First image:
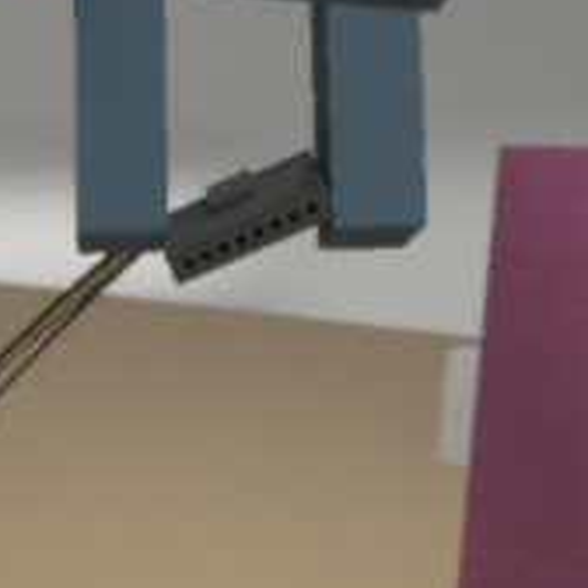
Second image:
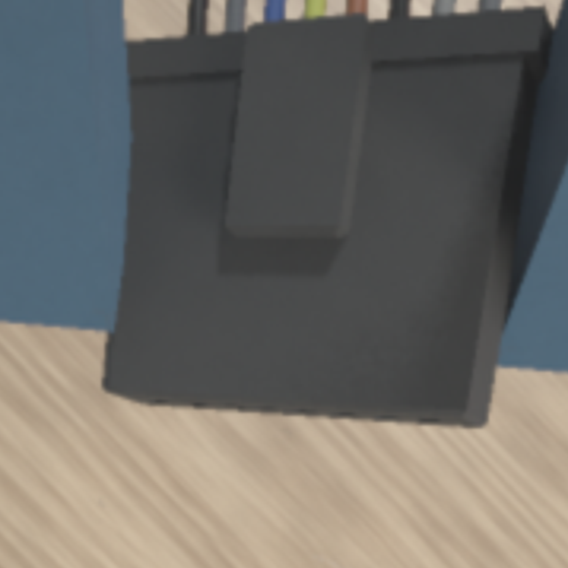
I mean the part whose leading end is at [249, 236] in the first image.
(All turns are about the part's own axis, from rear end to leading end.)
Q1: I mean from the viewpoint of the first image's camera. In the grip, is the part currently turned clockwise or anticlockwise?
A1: Anticlockwise
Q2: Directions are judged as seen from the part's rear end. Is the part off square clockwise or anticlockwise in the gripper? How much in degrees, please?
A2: 25° clockwise
